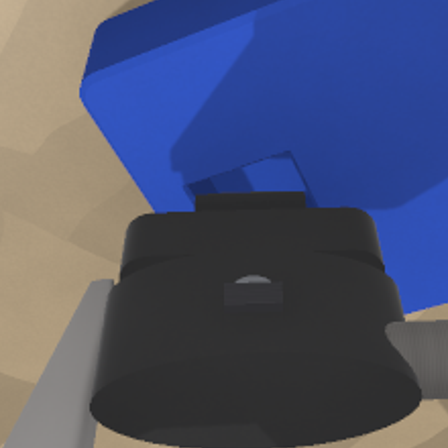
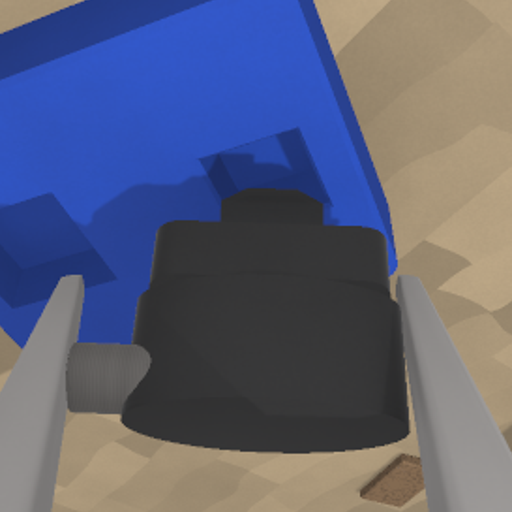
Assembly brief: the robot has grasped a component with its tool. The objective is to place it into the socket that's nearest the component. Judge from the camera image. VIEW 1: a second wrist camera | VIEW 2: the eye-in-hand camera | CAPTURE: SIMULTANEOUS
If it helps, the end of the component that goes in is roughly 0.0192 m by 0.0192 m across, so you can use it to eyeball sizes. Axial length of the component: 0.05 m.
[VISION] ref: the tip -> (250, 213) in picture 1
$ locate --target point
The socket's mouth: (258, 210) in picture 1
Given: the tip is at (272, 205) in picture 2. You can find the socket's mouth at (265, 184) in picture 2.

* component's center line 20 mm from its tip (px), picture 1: (252, 279)
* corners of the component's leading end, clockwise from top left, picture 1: (223, 192), (276, 191), (276, 234), (226, 235)
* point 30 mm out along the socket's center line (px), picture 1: (256, 324)
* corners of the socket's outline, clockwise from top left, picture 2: (198, 162), (296, 131), (328, 205), (237, 231)
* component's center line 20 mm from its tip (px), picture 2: (269, 284)
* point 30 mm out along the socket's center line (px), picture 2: (266, 295)
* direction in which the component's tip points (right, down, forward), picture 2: [0.05, -0.82, 0.57]
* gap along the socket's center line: 0.0037 m
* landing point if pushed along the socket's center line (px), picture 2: (271, 192)
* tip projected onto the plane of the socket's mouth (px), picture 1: (251, 201)
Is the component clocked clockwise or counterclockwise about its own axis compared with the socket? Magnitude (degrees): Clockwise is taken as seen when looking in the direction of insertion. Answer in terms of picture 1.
22 deg clockwise
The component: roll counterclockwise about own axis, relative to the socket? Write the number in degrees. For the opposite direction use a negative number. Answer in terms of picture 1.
-22
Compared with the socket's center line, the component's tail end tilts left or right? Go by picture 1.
right
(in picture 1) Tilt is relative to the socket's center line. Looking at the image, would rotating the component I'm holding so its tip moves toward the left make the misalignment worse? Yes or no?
Yes
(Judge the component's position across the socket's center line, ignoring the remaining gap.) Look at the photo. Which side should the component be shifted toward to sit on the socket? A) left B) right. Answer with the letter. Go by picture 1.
B
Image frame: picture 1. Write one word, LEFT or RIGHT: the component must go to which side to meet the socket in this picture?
RIGHT
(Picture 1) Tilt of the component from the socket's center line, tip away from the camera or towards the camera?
away
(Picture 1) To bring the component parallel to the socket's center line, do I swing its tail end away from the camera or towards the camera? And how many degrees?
6 deg away
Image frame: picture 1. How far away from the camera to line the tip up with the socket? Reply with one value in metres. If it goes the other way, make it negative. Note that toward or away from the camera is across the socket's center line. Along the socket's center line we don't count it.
0.0023
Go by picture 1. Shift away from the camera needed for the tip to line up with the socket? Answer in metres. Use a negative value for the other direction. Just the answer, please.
0.0023
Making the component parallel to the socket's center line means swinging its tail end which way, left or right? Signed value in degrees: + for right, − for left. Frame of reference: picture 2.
2
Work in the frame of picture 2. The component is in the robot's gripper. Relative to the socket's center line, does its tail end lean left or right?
left
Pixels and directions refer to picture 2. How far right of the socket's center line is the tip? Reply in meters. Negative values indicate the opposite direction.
0.0013
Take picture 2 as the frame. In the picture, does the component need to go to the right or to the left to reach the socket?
It needs to go to the left.
